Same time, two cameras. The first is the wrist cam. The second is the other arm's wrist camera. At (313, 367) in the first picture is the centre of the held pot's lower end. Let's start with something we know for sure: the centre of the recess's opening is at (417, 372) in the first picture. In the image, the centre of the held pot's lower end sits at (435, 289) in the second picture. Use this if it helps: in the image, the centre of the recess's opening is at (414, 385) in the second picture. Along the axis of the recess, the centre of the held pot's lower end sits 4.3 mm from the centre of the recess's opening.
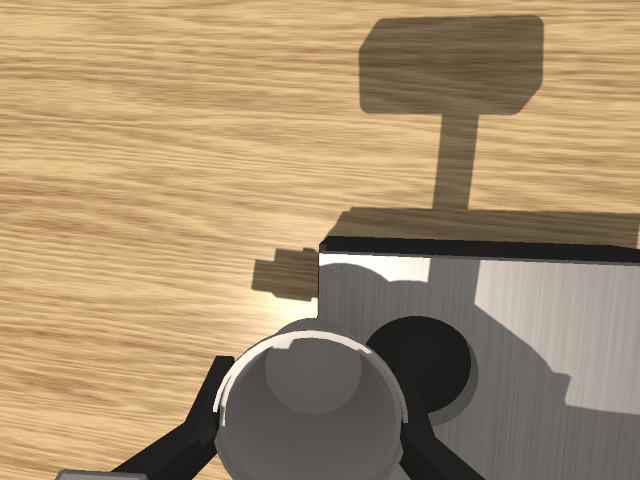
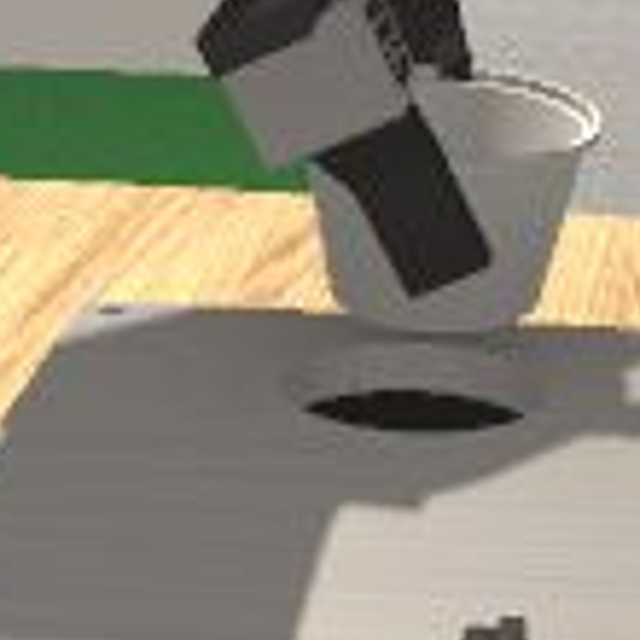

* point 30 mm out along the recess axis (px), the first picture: (437, 433)
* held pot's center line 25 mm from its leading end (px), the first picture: (310, 413)
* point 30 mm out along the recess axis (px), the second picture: (425, 181)
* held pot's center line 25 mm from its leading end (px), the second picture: (444, 140)
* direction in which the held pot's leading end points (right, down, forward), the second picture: [-0.12, 0.85, 0.51]
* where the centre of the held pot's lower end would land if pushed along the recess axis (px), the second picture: (434, 315)
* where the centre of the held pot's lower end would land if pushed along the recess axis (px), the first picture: (315, 361)
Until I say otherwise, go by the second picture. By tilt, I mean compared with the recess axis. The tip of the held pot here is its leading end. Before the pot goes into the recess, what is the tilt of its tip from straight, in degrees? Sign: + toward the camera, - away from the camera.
-6°
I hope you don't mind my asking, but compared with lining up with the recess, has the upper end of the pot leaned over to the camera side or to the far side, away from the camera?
Camera side
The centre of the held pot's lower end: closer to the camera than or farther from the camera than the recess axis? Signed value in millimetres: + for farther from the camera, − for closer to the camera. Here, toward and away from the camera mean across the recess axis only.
34
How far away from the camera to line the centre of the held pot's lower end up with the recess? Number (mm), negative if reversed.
-34
